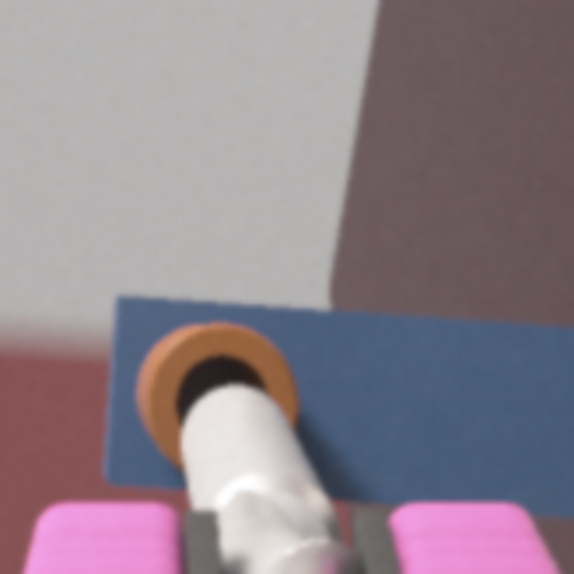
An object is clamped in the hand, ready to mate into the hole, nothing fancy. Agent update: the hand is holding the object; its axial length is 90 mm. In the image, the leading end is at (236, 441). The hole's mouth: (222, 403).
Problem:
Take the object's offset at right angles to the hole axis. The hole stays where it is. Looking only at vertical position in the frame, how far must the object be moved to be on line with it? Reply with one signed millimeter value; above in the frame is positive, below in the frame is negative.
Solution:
+2.2 mm

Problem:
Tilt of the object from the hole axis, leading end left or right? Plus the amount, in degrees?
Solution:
right, 2°

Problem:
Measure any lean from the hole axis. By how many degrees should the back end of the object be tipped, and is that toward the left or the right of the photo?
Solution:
2°, toward the right.

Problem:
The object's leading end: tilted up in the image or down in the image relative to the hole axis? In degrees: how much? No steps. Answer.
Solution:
up, 7°

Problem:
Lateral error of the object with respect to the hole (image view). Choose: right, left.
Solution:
Left
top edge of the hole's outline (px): (222, 354)
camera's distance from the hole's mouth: 20.3 cm
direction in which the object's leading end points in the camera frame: [0.00, 0.15, 0.99]

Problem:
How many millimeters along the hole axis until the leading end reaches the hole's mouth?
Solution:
Hard to tell from nearly end-on: probably 22 to 43 mm. A look from the side would help.
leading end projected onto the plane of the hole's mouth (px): (211, 425)
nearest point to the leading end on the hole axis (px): (249, 415)
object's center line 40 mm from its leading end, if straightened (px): (287, 474)
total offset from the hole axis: 2.5 mm
